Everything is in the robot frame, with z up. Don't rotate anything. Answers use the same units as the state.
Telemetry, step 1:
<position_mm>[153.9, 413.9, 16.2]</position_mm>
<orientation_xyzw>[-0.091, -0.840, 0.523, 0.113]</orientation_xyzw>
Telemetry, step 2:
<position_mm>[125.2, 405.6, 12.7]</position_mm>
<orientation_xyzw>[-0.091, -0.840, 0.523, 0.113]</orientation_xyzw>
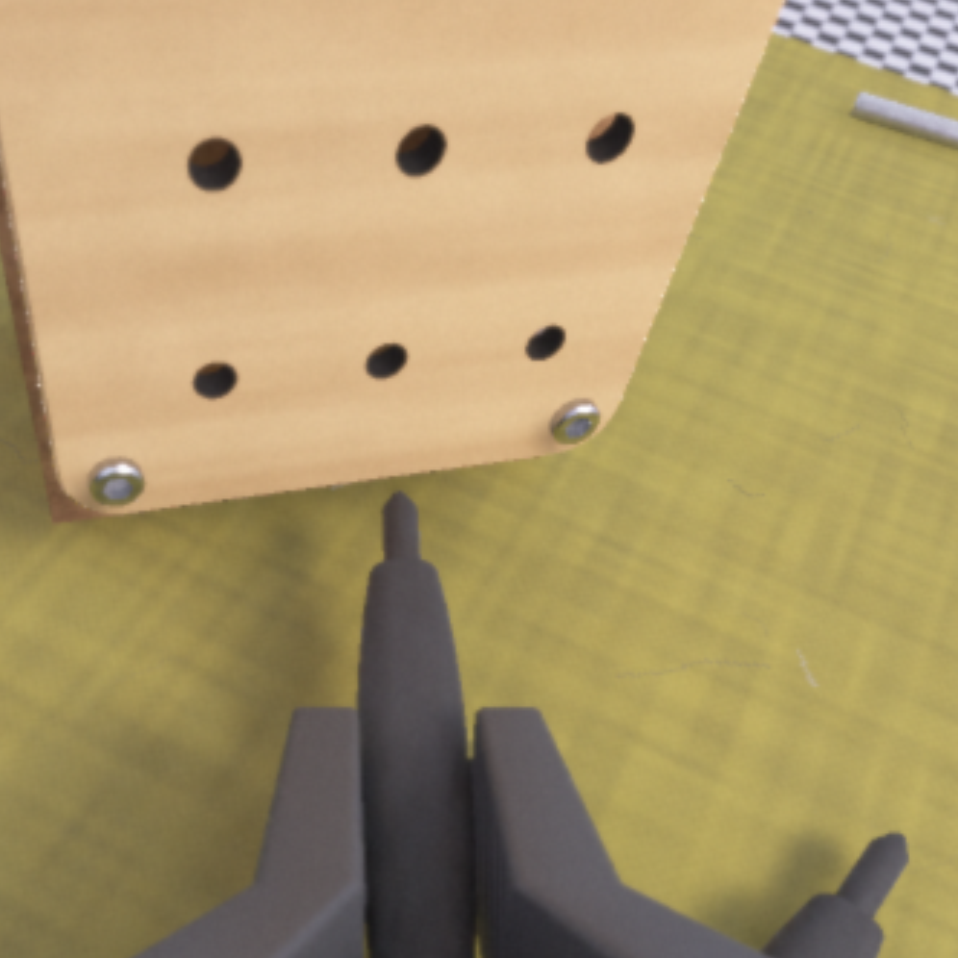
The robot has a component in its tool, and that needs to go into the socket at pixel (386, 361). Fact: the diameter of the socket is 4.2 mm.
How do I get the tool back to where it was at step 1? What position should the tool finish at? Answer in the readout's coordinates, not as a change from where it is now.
[153.9, 413.9, 16.2]

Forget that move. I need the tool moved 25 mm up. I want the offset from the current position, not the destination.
[0.0, 0.0, 25.0]
